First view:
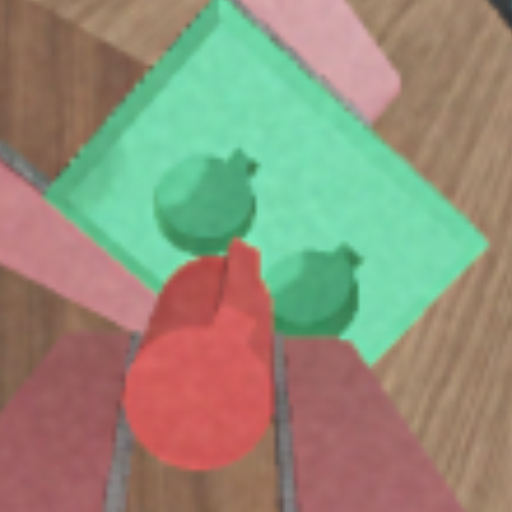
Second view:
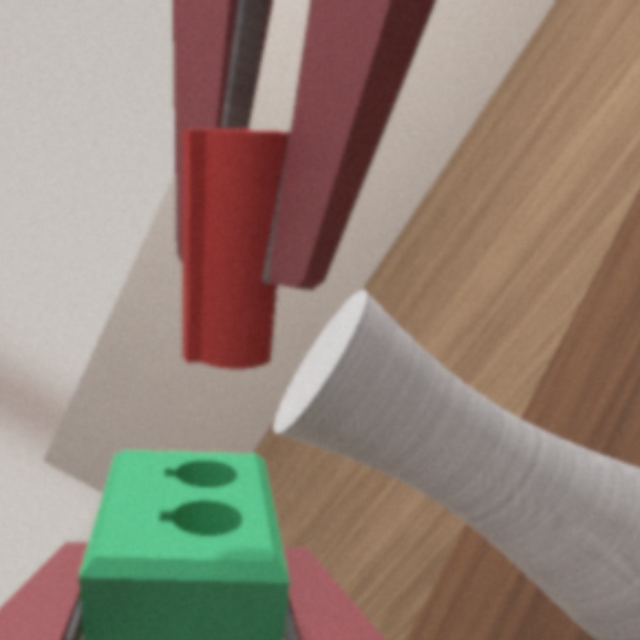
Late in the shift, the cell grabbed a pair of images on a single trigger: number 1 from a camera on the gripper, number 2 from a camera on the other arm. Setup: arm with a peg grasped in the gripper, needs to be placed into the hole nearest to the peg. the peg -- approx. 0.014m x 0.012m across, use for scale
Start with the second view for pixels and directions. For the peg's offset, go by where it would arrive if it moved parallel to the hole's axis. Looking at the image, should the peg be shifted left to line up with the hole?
Yes
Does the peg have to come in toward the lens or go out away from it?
in
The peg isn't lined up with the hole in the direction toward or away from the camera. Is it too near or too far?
Too far
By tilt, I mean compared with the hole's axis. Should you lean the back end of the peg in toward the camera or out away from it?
away
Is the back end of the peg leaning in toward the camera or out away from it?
toward
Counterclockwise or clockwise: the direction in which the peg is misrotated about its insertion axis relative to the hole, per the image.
counterclockwise
